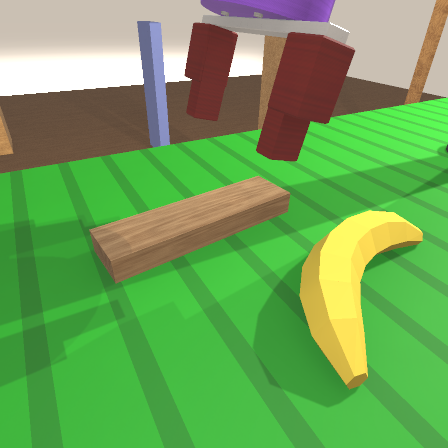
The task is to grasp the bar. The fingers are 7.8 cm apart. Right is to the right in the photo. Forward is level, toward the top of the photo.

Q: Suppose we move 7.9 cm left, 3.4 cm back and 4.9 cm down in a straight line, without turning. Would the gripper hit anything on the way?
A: No.
